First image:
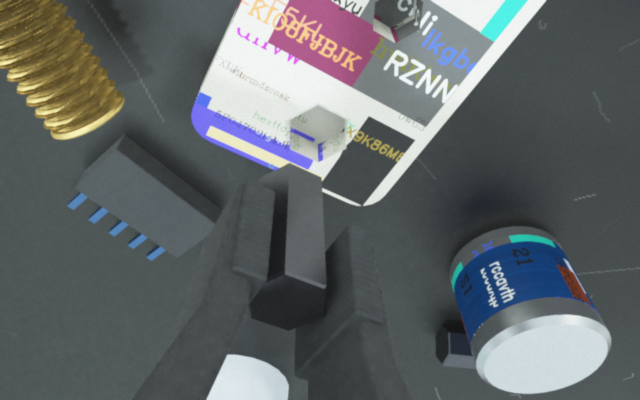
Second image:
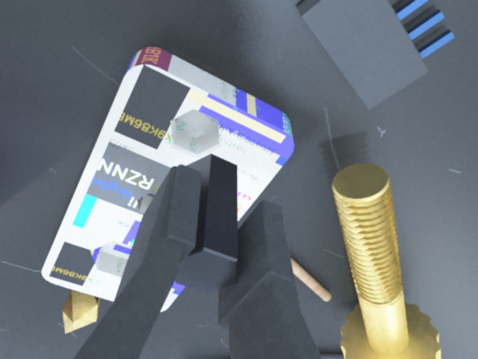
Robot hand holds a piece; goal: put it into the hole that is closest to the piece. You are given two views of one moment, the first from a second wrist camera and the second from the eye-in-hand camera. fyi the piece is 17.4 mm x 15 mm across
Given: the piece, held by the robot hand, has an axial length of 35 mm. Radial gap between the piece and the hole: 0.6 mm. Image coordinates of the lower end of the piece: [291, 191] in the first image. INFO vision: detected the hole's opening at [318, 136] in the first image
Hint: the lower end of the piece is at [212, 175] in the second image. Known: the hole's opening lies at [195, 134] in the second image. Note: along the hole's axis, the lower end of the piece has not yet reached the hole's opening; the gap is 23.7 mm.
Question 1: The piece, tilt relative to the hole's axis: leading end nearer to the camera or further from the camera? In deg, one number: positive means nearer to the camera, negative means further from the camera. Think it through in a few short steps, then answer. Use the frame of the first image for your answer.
Leading end at [291, 191]
30 mm back along its center line: [287, 282]
If it were straight, that would be at [286, 283]
The difference has a component of 1.1 px nearer to the camera
At about 3.41 px/mm, that's 1.1 / 3.41 = 0.3 mm
Its tail end leans asin(0.3 / 30) = 1° that way, so its leading end points further from the camera
=> -1

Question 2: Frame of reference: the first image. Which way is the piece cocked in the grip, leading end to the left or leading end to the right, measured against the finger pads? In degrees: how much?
0°

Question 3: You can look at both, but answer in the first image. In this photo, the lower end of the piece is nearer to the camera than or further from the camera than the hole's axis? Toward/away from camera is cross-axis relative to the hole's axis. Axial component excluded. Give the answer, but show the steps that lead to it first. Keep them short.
The first image: leading end at [291, 191], hole at [318, 136]
The second image: leading end at [212, 175], hole at [195, 134]
Let g be the gap along the axis, d the offset away from the first image's camera, and s the offset to the right in the first image
s ≈ -7.0 mm
In the first image it looks 13.0 mm out along the axis: 0.52 g + 0.85 d + 0.04 s = 13.0
In the second image it looks 11.4 mm out along the axis: 0.56 g - 0.82 d + 0.13 s = 11.4
Solving: g = 23.7 mm, d = 1.1 mm
=> further

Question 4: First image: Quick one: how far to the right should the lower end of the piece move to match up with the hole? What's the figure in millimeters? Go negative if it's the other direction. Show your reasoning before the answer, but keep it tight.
Leading end at [291, 191], hole at [318, 136]
Gap along the axis ≈ 23.7 mm
Pushed straight in, it lands at [293, 139]
Its miss has a component of 24.7 px to the left
Scale that way ≈ 3.54 px/mm
Offset = 24.7 / 3.54 = 7.0 mm
=> 7.0

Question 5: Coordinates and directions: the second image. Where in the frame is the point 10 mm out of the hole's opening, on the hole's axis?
[192, 151]

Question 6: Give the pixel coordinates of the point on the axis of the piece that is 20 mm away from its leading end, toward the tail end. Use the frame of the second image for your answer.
[209, 224]

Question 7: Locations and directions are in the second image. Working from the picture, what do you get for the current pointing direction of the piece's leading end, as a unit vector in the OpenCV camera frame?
[0.00, -0.65, 0.76]

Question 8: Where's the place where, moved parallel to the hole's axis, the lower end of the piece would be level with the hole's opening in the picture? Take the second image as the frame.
[215, 132]
